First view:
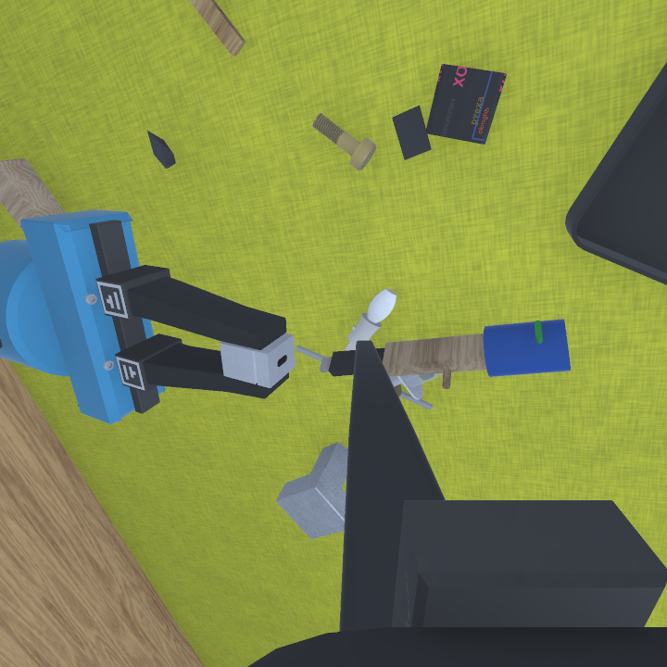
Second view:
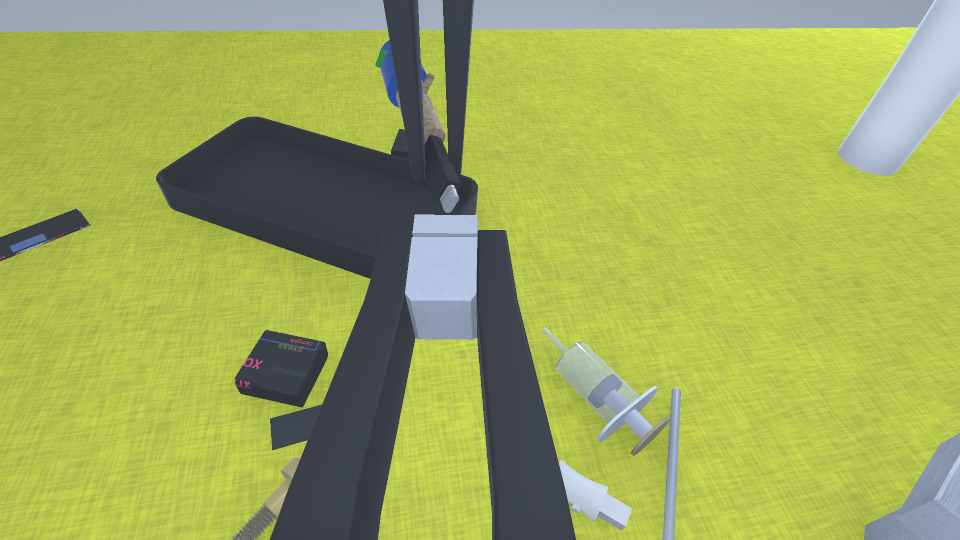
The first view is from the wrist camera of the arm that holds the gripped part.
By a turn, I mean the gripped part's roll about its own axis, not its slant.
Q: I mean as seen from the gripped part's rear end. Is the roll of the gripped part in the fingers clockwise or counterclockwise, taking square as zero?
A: counterclockwise
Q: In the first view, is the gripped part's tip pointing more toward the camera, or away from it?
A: away
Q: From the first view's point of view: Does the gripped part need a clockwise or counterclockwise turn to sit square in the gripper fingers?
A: clockwise
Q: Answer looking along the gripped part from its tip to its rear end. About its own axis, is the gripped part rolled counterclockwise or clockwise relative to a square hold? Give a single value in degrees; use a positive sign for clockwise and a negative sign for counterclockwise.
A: 31
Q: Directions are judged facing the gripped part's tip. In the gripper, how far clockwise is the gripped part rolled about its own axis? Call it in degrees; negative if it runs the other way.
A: 31
